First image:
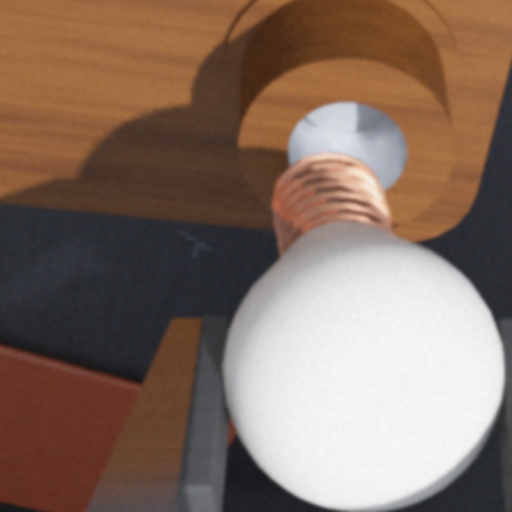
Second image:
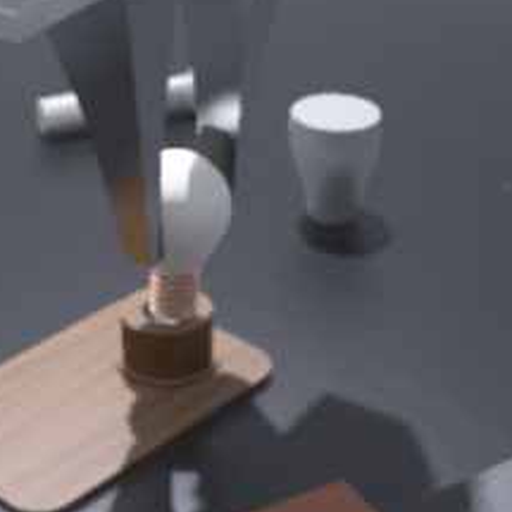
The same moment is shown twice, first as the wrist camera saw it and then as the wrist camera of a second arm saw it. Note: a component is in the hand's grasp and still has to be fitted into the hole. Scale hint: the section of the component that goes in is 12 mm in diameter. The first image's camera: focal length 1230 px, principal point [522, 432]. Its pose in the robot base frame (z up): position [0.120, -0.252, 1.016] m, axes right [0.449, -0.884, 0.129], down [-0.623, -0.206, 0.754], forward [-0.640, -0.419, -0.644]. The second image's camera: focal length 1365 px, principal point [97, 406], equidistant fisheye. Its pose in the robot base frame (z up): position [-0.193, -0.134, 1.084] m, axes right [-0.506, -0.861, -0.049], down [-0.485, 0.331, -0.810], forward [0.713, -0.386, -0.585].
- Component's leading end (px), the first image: [327, 196]
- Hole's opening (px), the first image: [348, 153]
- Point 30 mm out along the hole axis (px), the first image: [360, 356]
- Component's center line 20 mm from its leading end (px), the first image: [354, 322]
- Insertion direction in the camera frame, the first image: [-0.13, -0.75, 0.64]
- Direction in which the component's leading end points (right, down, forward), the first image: [-0.23, -0.73, 0.64]
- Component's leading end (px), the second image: [173, 310]
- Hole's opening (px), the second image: [166, 309]
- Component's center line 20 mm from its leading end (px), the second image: [175, 233]
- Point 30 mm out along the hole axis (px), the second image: [163, 199]
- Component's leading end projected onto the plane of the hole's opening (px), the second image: [174, 318]
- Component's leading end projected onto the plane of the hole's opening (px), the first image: [326, 183]

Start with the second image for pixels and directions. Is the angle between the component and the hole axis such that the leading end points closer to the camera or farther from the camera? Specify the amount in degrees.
6° closer

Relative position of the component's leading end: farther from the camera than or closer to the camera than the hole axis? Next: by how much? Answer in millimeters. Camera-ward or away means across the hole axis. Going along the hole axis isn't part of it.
4.2 mm closer

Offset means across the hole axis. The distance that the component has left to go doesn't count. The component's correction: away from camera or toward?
Away from the camera.

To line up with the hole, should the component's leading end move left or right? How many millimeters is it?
1.8 mm left

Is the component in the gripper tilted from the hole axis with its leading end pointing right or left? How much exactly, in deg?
2° left

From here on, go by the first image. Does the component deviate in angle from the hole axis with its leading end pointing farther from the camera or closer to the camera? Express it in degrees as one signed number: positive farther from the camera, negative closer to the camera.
1

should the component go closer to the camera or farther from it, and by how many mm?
closer to the camera, 3.9 mm

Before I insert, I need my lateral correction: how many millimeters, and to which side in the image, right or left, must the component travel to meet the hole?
2.4 mm, right
